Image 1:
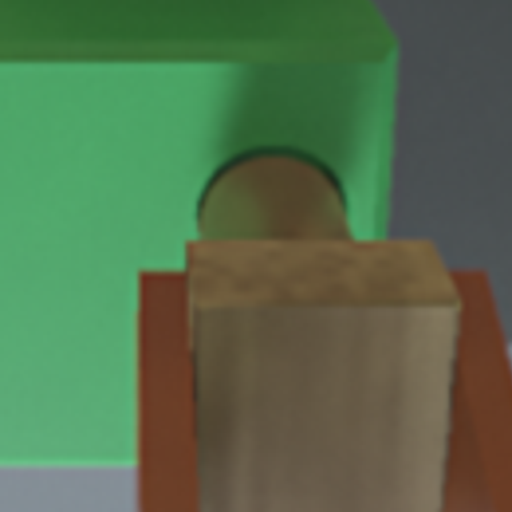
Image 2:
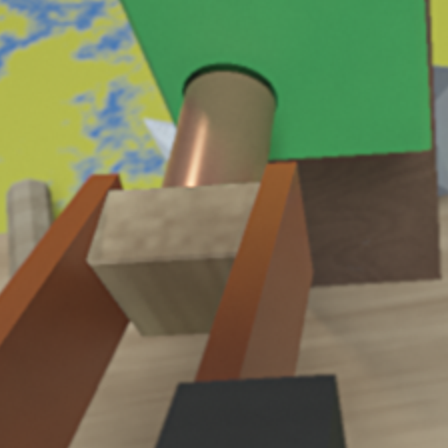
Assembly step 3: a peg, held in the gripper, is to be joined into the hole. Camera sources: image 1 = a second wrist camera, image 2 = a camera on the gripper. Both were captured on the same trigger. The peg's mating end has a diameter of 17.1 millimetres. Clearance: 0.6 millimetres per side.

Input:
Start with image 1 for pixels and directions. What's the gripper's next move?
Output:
It's lined up and straight, so guide it straight in.
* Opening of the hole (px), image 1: x=272, y=216
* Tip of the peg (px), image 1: x=271, y=224
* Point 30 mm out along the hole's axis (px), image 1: x=304, y=341
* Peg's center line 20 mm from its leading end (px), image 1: x=292, y=305
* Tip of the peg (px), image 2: x=230, y=104
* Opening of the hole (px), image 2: x=230, y=97
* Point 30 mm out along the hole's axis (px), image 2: x=205, y=225
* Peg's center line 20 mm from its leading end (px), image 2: x=214, y=186
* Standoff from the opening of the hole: 2 mm
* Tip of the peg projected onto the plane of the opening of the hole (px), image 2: x=232, y=96
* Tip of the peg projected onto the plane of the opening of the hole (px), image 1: x=269, y=217
